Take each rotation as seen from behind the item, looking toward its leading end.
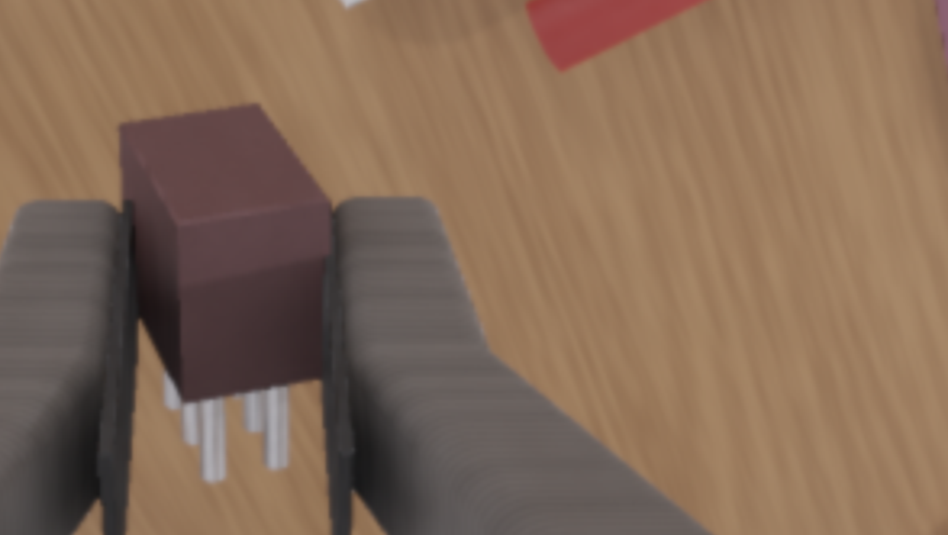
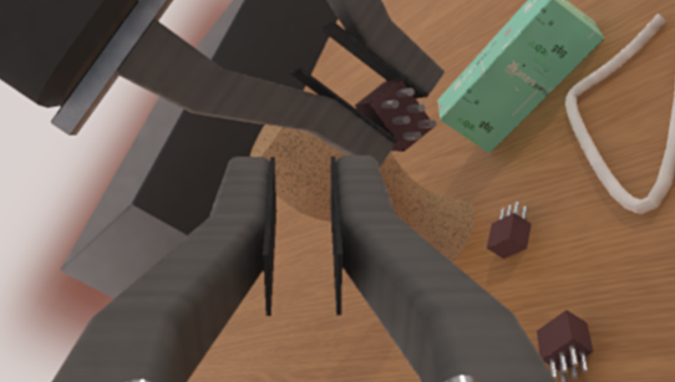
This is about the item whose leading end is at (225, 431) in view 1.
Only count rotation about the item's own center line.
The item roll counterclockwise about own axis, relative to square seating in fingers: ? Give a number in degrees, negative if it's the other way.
17.1
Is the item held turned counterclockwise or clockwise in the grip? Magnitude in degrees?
Counterclockwise, 17.1°
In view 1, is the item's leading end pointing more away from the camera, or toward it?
Away
